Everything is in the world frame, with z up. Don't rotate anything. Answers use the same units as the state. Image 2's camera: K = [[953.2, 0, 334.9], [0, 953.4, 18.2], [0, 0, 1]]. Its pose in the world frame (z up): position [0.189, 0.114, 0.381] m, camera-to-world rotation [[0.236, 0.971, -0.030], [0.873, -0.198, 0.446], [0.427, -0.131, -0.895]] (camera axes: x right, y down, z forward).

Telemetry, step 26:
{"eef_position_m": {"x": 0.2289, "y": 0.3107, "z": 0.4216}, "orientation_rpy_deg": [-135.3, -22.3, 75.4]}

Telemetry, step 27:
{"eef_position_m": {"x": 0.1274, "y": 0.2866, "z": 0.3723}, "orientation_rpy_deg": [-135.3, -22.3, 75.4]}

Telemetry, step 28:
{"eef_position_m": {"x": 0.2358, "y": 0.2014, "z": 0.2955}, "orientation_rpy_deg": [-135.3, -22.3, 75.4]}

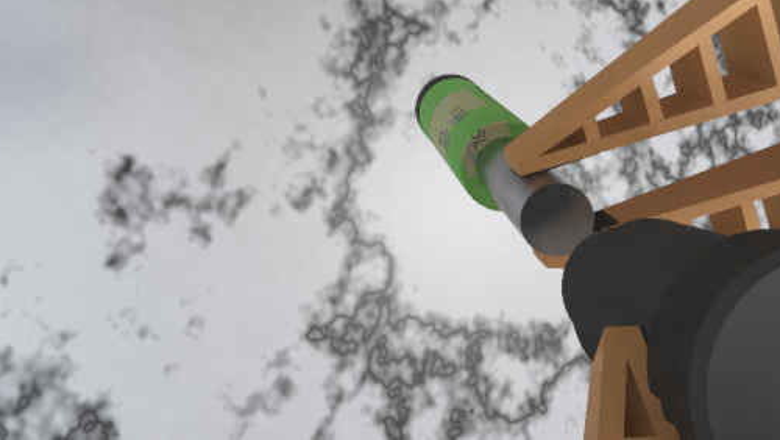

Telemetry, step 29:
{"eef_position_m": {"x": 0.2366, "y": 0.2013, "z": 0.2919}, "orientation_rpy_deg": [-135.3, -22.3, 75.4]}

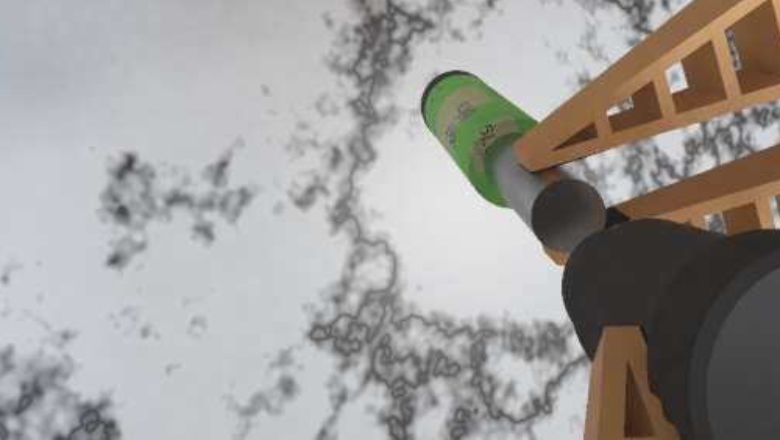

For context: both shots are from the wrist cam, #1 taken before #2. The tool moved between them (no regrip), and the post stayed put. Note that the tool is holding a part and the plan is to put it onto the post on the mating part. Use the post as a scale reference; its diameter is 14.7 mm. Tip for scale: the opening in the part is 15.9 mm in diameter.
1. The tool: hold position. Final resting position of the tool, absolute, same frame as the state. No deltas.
{"x": 0.2366, "y": 0.2013, "z": 0.2919}
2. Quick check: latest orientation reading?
[-135.3, -22.3, 75.4]
